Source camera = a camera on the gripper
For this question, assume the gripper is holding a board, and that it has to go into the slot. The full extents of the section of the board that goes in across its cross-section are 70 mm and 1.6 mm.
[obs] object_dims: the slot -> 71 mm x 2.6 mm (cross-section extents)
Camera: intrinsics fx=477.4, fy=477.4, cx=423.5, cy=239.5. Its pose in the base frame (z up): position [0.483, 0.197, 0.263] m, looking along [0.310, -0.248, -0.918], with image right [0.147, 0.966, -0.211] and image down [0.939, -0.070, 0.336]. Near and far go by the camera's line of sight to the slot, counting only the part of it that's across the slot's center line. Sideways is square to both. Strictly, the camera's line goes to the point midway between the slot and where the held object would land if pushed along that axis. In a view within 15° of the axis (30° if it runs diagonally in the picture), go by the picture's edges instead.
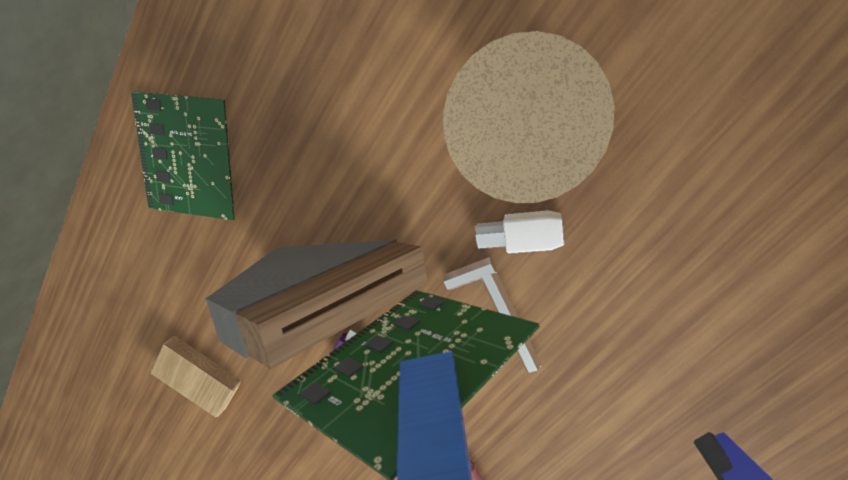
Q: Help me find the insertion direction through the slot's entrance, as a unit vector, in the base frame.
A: [0.00, -0.85, -0.53]
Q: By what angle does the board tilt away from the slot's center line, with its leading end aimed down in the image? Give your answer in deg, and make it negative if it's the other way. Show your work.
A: Leading end at (353, 337)
50 mm back along its center line: (453, 380)
If it were straight, that would be at (453, 380)
The difference has a component of 0.0 px up in the image
At about 3.43 px/mm, that's 0.0 / 3.43 = 0.0 mm
Its back end leans asin(0.0 / 50) = 0° that way
Answer: 0
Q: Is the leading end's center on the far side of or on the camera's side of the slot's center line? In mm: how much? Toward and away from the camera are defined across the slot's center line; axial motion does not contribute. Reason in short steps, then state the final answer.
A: Leading end at (353, 337), slot at (349, 297)
Gap along the axis ≈ 40.1 mm
Pushed straight in, it lands at (296, 313)
Its miss has a component of 42.2 px towards the camera
Scale that way ≈ 1.79 px/mm
Offset = 42.2 / 1.79 = 23.6 mm
Answer: 23.6 mm to the camera's side
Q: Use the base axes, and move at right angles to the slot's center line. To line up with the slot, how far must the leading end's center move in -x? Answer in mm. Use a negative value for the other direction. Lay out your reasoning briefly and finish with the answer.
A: Move down in the image ≈ -14.8 mm, along [0.75, -0.35, 0.56]
Move away from the camera ≈ 23.6 mm, along [0.66, 0.39, -0.64]
x: -14.8 × 0.75 + 23.6 × 0.66 = 4.5 mm
Answer: -4.5
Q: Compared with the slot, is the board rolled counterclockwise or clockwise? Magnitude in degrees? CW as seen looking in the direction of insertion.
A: 7° counterclockwise
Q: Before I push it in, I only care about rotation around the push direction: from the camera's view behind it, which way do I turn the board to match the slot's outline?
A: Clockwise
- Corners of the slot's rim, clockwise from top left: (283, 328), (401, 268), (402, 272), (284, 333)
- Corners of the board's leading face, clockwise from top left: (275, 392), (413, 291), (414, 294), (276, 395)
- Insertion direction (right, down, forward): [-0.71, -0.12, 0.69]
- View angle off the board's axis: 41°
